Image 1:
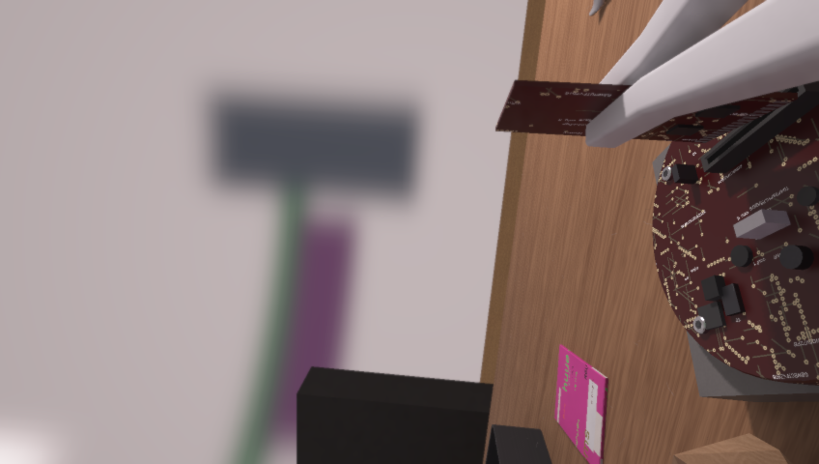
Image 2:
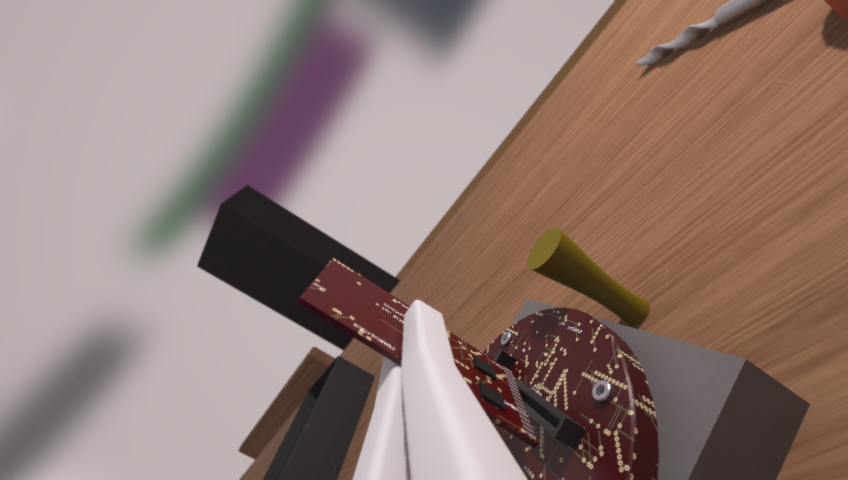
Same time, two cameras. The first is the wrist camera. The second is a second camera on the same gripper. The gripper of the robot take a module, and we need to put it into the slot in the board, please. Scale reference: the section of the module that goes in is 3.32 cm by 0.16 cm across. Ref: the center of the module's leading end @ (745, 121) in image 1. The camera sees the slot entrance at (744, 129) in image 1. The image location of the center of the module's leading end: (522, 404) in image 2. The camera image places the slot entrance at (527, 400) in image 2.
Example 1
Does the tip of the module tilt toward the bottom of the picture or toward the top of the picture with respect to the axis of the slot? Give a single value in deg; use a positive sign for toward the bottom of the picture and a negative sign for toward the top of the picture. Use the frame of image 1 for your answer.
-0.8
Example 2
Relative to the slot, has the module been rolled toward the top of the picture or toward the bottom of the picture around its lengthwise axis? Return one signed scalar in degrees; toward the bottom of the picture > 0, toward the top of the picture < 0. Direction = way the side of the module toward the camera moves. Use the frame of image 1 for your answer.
18.8
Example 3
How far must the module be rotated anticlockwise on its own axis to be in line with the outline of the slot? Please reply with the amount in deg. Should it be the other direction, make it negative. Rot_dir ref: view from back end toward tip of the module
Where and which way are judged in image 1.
18.8
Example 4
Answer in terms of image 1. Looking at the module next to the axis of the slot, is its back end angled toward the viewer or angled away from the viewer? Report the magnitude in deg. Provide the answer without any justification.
away, 2.0°
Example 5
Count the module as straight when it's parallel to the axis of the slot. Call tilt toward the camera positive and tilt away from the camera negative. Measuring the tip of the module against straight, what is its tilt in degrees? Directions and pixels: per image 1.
+2.0°
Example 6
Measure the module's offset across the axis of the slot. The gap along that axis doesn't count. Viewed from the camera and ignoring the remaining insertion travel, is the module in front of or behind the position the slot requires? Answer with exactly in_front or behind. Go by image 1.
in_front
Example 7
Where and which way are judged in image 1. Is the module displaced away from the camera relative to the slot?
No
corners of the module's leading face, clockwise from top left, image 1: (705, 138), (798, 92), (798, 99), (705, 143)
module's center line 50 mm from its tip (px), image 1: (569, 112)
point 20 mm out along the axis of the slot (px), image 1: (677, 125)
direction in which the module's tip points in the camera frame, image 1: [0.99, 0.08, -0.08]
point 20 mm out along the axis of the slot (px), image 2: (474, 368)
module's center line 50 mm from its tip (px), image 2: (378, 315)
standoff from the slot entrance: 3.9 mm
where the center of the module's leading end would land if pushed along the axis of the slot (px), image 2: (532, 411)
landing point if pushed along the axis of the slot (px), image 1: (759, 122)
